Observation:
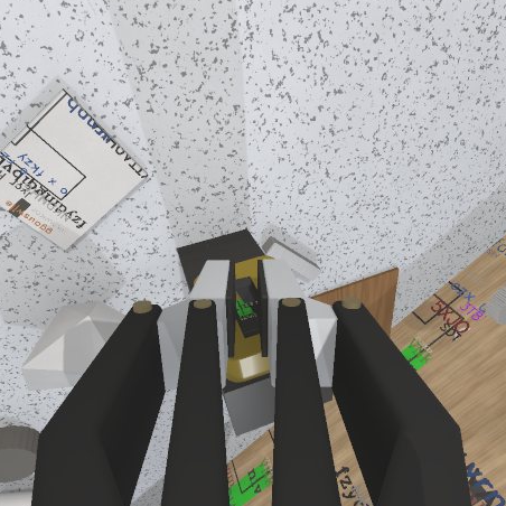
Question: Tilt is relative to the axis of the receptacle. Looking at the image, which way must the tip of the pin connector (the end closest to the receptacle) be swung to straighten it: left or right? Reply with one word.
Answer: left
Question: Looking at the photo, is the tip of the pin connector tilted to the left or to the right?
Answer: To the right.
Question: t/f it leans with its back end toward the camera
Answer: true
